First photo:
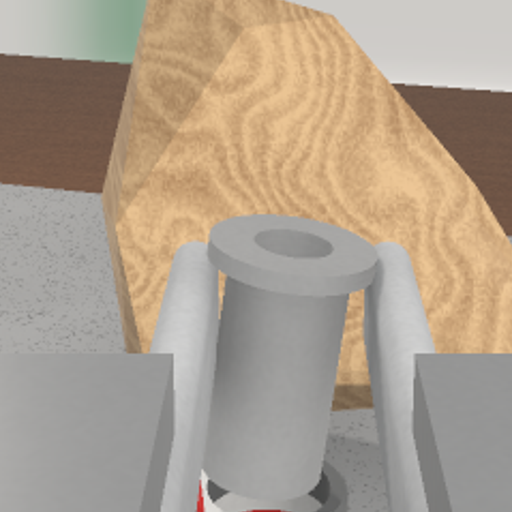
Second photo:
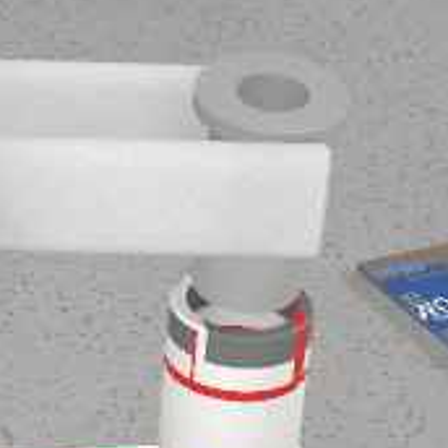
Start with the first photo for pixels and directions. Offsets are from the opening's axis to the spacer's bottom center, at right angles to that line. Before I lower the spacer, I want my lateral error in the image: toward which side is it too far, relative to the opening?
The left.

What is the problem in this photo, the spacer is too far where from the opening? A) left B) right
A

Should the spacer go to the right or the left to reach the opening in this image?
The right

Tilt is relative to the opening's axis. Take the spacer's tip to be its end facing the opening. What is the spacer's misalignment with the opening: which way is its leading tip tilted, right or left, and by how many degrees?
Left, 6 degrees
